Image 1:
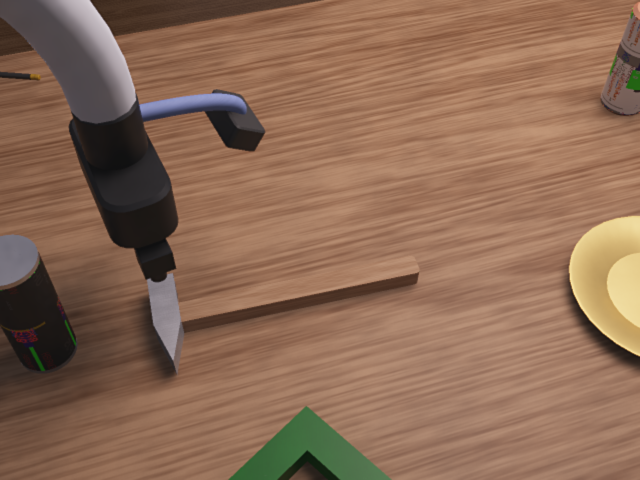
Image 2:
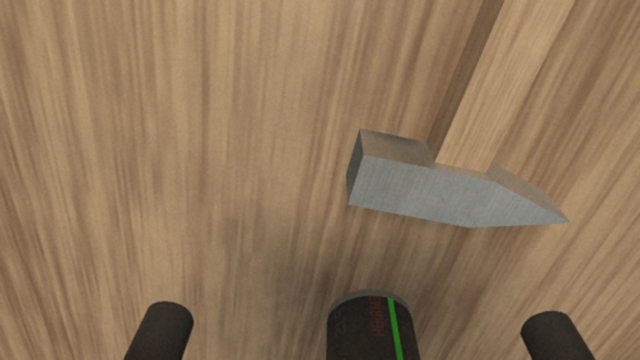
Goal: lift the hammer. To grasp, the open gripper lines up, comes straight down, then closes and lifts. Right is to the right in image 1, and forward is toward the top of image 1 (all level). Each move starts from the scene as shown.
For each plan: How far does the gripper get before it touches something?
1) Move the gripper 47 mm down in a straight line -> All the way
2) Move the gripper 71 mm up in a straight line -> All the way
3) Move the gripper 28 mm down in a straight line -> All the way
